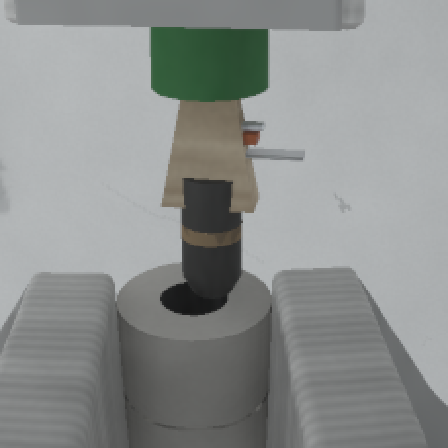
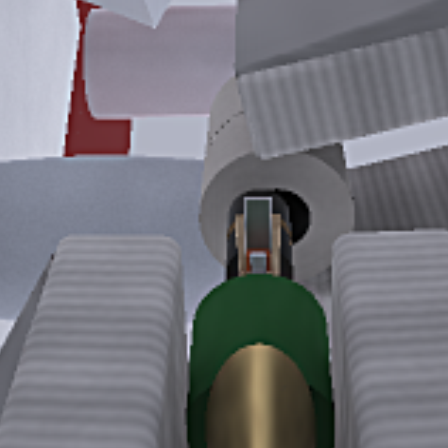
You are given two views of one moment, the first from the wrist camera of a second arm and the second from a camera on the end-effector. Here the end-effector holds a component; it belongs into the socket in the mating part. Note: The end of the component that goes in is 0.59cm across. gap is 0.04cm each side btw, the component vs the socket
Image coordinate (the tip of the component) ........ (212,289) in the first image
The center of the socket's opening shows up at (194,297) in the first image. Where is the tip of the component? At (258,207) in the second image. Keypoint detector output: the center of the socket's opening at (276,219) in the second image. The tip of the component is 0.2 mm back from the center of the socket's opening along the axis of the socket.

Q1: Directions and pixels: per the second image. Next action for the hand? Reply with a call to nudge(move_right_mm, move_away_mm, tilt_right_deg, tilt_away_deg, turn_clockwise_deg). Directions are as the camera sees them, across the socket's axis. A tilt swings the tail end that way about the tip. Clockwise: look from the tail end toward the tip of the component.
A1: nudge(1.7, 1.5, 0, 0, 0)
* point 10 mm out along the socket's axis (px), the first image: (192,206)
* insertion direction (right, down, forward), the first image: [0.01, 0.97, 0.23]
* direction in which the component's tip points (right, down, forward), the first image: [0.01, 0.97, 0.23]
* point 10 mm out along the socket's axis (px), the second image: (279,272)
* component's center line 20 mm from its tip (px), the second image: (259,322)
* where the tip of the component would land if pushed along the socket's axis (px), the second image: (258,206)
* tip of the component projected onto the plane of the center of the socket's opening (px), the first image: (212,290)
